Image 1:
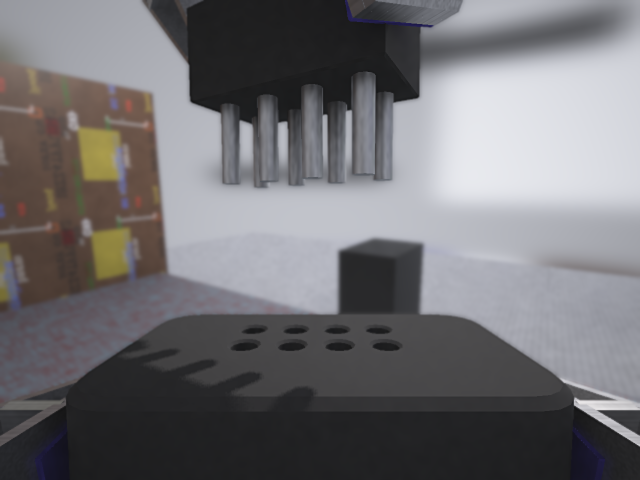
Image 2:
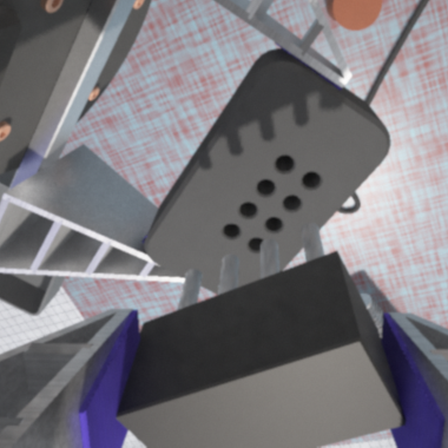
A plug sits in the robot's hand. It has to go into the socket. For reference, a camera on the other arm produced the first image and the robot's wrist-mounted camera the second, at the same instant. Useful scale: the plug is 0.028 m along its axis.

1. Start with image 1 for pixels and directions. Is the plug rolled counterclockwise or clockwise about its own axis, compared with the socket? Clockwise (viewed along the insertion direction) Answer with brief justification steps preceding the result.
Across its leading end, its midline runs from [242, 186] to [381, 177]
Matched to the socket, that would run from [223, 182] to [384, 181]
So it's rolled about 29° clockwise
So: clockwise
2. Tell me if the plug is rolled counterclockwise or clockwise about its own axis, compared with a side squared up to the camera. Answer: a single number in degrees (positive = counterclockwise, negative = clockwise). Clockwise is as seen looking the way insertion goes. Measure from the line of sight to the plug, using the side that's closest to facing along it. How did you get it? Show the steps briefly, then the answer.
Across its leading end, its midline runs from [242, 186] to [381, 177]
Square to the camera, that would run from [222, 182] to [383, 182]
So it's rolled about 32° clockwise
So: -32
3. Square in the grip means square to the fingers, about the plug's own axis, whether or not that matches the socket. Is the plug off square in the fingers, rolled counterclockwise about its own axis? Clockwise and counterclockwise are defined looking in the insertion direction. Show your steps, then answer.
Across its leading end, its midline runs from [242, 186] to [381, 177]
Square in the fingers, that would run from [268, 188] to [356, 173]
So it's rolled about 27° counterclockwise
So: yes
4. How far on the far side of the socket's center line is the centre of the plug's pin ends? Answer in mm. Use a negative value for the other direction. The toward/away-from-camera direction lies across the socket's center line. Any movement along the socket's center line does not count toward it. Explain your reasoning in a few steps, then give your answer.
Image 1: leading end at [303, 182], socket at [315, 336]
Image 2: leading end at [259, 268], socket at [270, 207]
Let g be the gap along the axis, d the offset away from image 1's camera, and s the offset to the right in image 1
s ≈ -1.9 mm
In image 1 it looks 24.2 mm out along the axis: 0.94 g + 0.34 d + 0.01 s = 24.2
In image 2 it looks -2.4 mm across the axis (right is positive): 0.82 d - 0.57 s = -2.4
Solving: g = 27.3 mm, d = -4.2 mm
So: -4.2
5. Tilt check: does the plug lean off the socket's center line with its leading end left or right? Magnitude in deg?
0 deg
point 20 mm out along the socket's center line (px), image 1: [315, 226]
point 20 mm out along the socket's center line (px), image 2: [271, 259]
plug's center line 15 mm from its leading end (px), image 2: [259, 334]
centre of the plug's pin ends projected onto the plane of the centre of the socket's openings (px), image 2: [259, 193]
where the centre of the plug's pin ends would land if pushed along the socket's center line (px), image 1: [304, 345]
